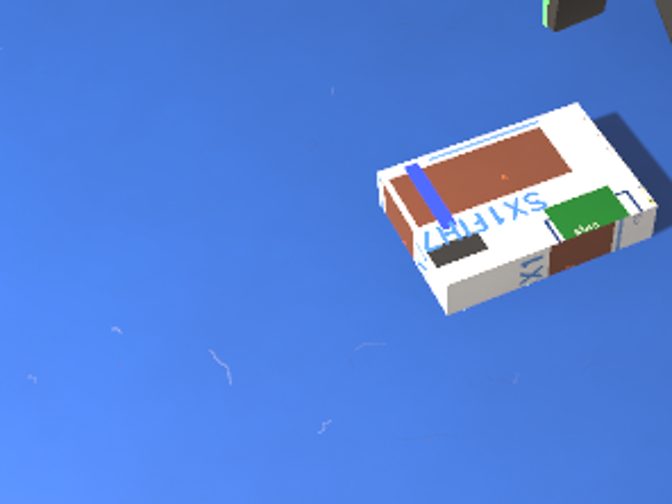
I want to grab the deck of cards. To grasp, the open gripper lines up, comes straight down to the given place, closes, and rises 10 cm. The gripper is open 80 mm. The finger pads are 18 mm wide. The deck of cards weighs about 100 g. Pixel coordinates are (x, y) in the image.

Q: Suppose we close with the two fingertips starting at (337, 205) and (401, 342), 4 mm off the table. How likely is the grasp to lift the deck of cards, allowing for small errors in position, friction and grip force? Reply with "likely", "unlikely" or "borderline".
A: unlikely
